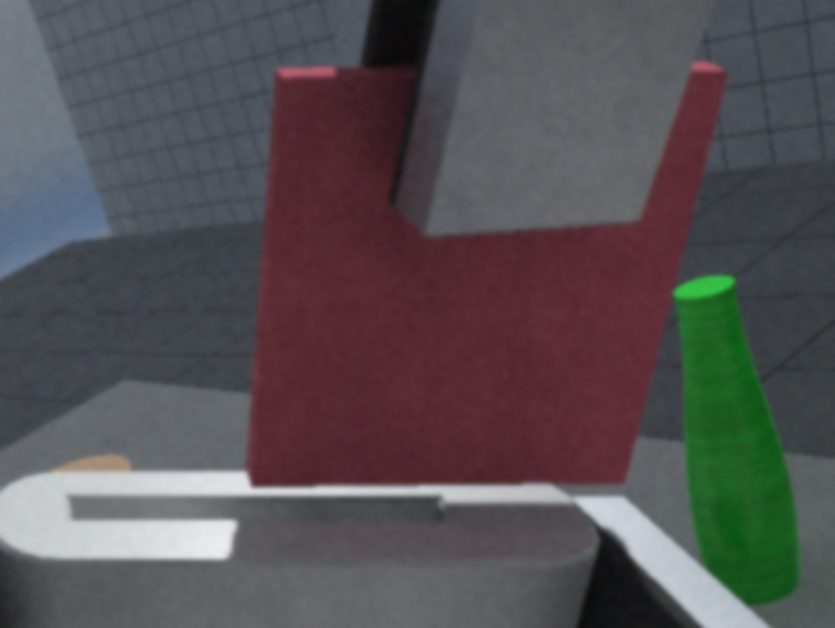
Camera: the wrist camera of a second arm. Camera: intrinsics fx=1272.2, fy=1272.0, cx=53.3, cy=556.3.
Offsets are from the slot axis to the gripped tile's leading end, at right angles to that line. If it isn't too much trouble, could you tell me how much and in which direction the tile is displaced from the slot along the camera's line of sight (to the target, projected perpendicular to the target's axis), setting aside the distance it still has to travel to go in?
8 mm away from the camera
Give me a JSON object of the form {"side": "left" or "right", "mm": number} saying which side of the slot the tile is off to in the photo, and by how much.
{"side": "right", "mm": 19}
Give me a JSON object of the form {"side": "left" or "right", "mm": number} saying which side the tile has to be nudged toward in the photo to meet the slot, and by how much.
{"side": "left", "mm": 19}
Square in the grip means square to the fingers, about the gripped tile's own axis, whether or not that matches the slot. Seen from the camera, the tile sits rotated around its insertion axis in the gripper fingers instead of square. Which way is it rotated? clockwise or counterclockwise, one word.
clockwise
